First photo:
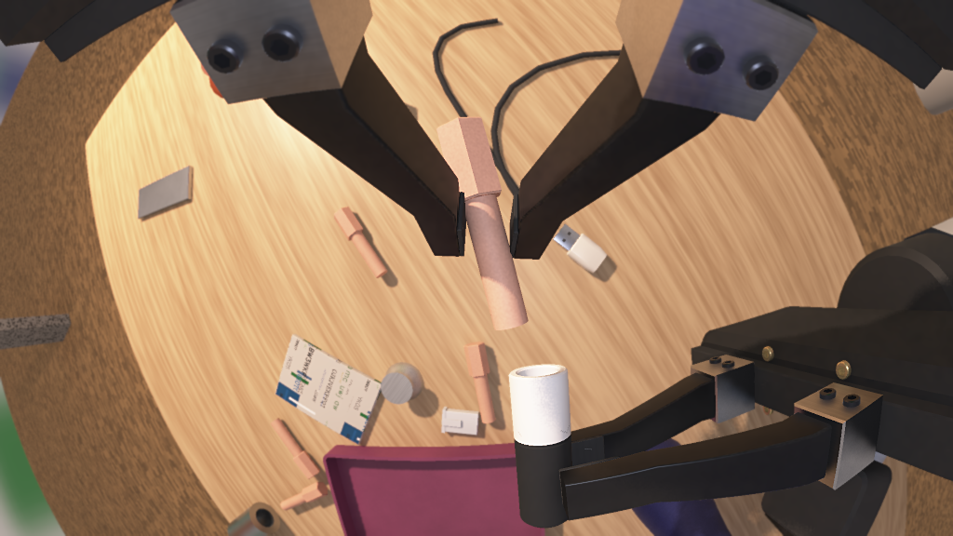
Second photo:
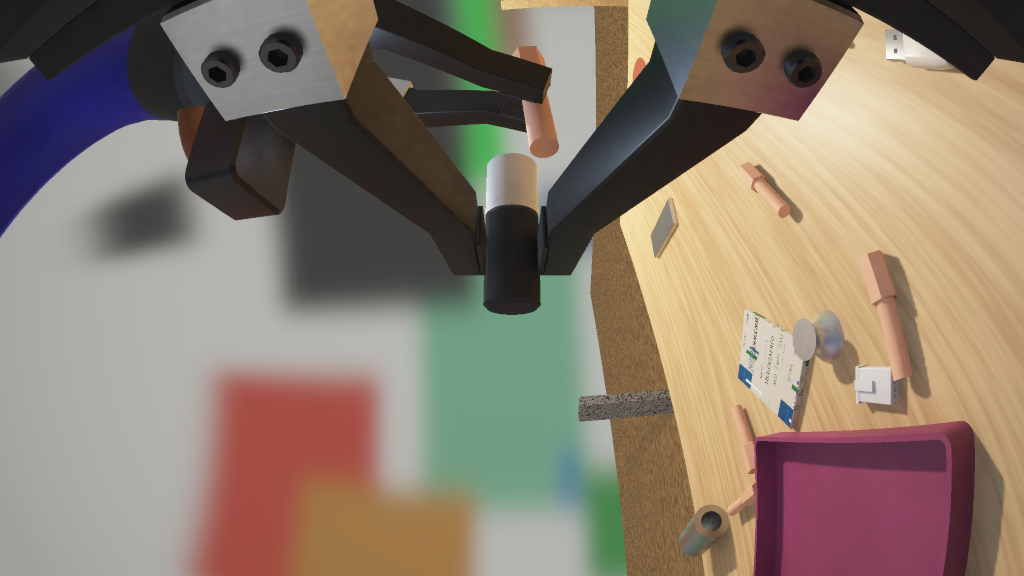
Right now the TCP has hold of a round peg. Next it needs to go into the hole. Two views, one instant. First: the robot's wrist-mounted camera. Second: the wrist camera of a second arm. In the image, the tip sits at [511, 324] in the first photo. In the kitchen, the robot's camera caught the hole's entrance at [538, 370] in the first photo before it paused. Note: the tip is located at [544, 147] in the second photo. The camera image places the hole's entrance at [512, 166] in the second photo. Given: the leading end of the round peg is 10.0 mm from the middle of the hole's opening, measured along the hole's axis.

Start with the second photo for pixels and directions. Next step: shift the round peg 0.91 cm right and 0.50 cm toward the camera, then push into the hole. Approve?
No. That move goes the wrong way. Swing the round peg's rear end 5 deg right and 9 deg toward the camera, pivoting on its tip. Move the round peg 0.91 cm left and 0.50 cm toward the camera. Then slide it straight in.
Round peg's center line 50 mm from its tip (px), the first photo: [460, 130]
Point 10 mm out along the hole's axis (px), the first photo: [534, 326]
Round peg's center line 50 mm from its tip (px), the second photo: [526, 59]
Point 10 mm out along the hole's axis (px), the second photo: [512, 137]
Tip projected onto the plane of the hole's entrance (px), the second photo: [545, 176]
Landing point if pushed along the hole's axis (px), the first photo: [515, 364]
